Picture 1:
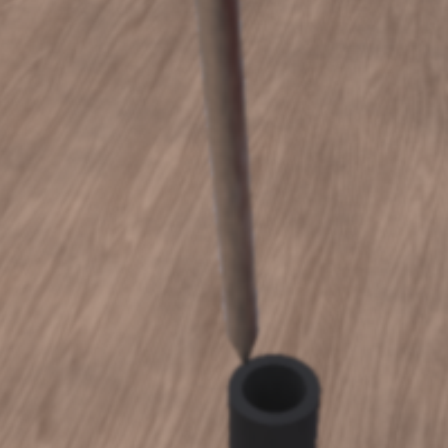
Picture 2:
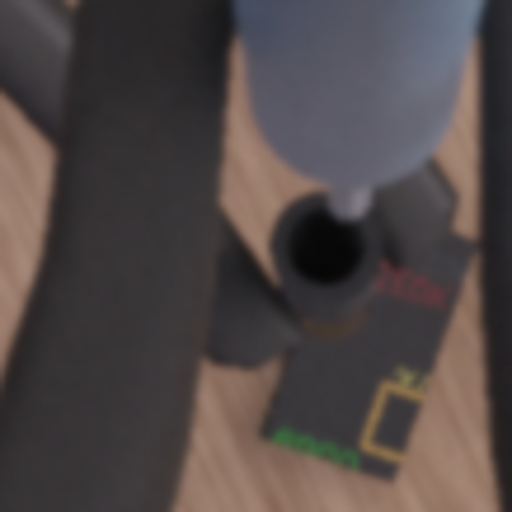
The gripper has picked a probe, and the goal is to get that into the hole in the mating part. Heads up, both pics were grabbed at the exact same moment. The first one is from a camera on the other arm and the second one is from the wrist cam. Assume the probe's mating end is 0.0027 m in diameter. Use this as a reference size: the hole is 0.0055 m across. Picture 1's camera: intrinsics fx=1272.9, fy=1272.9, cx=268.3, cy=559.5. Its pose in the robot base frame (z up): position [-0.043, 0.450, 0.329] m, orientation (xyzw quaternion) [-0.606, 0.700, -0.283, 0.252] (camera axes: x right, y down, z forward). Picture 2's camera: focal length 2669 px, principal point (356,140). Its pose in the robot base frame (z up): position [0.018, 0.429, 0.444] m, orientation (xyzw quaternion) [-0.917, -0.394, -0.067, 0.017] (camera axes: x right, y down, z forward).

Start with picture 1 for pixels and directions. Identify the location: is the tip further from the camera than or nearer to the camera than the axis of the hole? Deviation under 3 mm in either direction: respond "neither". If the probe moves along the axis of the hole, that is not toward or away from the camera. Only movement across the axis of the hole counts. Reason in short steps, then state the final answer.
Tip at (245,363), hole at (274,388)
Gap along the axis ≈ 4.0 mm
Pushed straight in, it lands at (244,396)
Its miss has a component of 8.4 px nearer to the camera
Scale that way ≈ 9.02 px/mm
Offset = 8.4 / 9.02 = 0.9 mm
=> neither
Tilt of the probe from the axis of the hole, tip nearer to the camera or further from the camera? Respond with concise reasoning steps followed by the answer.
If it were straight, the probe would be seen about 43° from end-on
It's seen about 39° from end-on
Its back end leans 43 - 39 = 4° nearer to the camera, so its tip points further from the camera
=> further
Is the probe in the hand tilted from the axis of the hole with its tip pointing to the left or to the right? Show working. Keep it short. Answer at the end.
Tip at (245,363)
20 mm back along its center line: (230,174)
If it were straight, that would be at (245,162)
The difference has a component of 14.2 px to the left
At about 14.73 px/mm, that's 14.2 / 14.73 = 1.0 mm
Its back end leans asin(1.0 / 20) = 3° that way, so its tip points to the right
=> right
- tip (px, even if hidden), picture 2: (347,209)
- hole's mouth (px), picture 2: (325,246)
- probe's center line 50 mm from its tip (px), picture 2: (355,39)
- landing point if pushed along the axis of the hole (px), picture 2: (347,214)
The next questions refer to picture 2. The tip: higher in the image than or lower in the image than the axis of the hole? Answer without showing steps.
higher
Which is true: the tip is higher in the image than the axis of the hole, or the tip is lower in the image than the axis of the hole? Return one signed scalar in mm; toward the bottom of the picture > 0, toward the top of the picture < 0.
-2.2
